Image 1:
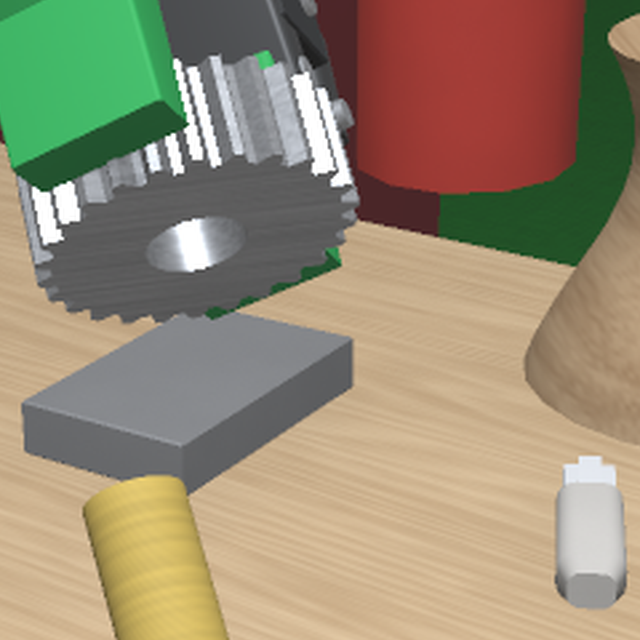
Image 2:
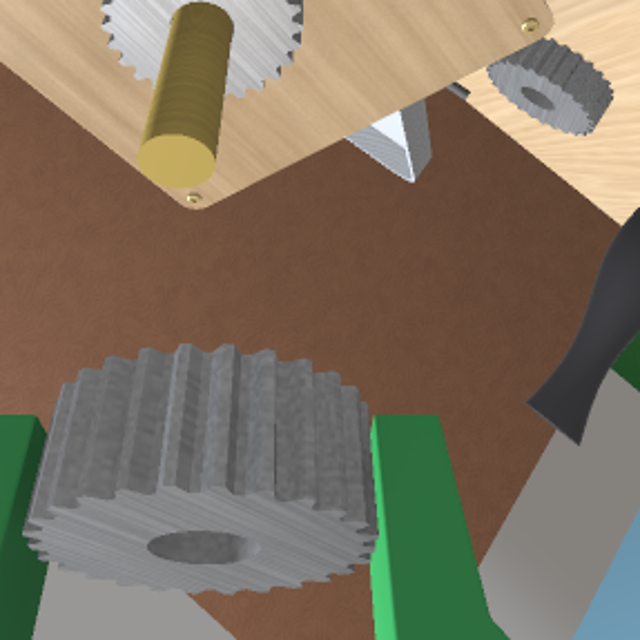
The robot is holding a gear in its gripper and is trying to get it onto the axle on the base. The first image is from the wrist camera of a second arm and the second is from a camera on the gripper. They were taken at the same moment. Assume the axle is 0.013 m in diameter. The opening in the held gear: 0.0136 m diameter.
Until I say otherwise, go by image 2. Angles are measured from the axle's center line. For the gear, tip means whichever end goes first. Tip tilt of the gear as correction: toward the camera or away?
As correction, the tip should be tilted 3° away from the camera.
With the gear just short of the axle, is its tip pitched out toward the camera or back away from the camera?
Out toward the camera
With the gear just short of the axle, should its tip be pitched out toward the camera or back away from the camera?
Back away from the camera
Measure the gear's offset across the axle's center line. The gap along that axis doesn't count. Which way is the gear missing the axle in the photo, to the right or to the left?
It's missing it to the right.
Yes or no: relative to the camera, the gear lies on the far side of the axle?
Yes
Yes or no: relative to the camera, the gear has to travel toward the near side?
Yes
